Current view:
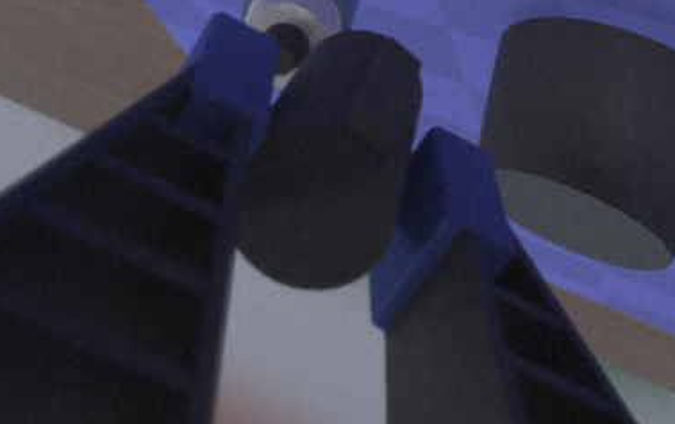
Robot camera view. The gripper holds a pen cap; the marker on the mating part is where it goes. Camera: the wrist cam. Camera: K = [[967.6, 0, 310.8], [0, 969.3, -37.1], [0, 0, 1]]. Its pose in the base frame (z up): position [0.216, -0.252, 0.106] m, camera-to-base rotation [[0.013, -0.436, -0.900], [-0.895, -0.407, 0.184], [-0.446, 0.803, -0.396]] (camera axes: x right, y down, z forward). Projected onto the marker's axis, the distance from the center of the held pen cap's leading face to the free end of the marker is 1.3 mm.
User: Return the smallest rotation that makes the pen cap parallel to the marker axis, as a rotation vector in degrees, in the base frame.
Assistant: [3, -6, -4]
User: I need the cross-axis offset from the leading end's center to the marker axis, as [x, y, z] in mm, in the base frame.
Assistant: [0.8, 11.6, 2.0]
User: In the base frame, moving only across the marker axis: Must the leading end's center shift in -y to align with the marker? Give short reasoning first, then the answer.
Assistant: Move right ≈ -11.8 mm, along [-0.08, -0.98, -0.16]
Move away from the camera ≈ 0.2 mm, along [-0.69, -0.06, 0.72]
y: -11.8 × -0.98 + 0.2 × -0.06 = 11.6 mm
Answer: No
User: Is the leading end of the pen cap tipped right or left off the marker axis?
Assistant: Right
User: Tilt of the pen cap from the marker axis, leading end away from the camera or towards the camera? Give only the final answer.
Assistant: Away
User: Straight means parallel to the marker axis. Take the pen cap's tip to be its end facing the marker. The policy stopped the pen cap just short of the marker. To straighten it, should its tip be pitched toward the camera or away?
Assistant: Its tip should be pitched toward the camera.
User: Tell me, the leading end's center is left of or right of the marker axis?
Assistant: Right
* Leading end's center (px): (359, 91)
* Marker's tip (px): (278, 61)
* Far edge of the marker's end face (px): (274, 75)
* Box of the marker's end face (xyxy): [262, 46, 294, 76]
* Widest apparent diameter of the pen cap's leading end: 128 px
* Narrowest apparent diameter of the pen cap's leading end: 120 px
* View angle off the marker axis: 25 deg
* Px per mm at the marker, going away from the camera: 6.6
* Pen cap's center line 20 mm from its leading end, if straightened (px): (343, 163)
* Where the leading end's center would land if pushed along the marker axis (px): (360, 87)
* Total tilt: 8 deg
